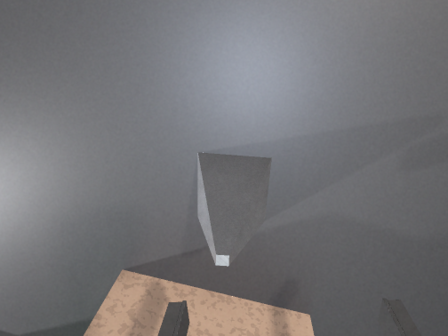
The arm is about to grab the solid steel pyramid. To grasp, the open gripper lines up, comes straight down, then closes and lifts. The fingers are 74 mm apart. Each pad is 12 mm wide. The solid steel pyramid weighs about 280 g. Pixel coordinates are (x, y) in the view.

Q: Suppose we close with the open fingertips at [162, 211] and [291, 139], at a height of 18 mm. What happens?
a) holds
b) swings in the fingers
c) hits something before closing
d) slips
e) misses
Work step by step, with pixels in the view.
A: Way in: clear.
The fingers overlap it by 32 mm from their tips.
They meet a corner or a slope.
That's too steep for friction to hold.
Answer: d
